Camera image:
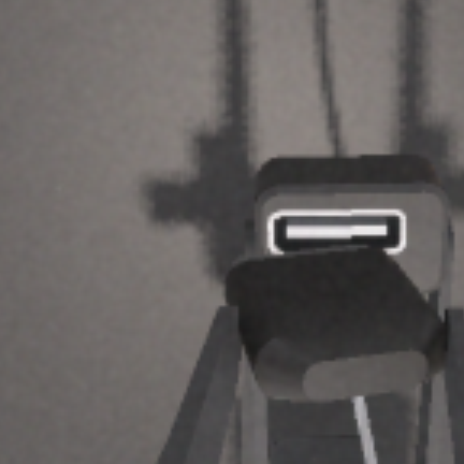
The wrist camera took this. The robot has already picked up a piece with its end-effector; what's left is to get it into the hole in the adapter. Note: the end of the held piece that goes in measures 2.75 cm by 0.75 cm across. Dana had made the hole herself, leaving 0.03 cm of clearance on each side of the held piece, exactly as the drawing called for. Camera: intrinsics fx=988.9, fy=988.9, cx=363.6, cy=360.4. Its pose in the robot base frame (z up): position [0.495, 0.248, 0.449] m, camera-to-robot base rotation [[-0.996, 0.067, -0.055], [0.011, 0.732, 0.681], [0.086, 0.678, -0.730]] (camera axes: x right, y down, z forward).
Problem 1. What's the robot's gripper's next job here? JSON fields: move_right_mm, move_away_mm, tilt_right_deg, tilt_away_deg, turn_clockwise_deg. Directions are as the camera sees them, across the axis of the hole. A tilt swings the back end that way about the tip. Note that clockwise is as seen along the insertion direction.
{"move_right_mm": 8.0, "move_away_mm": 1.8, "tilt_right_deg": -12, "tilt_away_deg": -2, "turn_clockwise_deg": 0}

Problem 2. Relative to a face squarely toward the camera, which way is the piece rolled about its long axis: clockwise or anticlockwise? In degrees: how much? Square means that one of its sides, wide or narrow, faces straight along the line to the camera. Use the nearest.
Clockwise, 26 deg

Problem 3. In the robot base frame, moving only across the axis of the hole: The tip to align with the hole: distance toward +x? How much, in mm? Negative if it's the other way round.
-8

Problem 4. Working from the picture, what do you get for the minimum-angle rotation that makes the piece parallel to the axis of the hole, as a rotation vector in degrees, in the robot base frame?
[1, 11, 3]

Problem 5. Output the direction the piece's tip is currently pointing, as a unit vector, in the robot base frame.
[0.20, 0.23, -0.95]

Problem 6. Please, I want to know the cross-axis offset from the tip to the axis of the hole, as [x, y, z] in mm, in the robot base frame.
[-8.1, 1.4, 0.4]
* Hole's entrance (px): x=337, y=232
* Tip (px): x=302, y=267
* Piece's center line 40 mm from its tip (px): x=357, y=360
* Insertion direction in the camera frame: [-0.08, -0.47, 0.88]
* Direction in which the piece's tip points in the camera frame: [-0.28, -0.47, 0.84]
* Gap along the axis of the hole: 22 mm
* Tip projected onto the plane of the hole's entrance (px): x=300, y=228
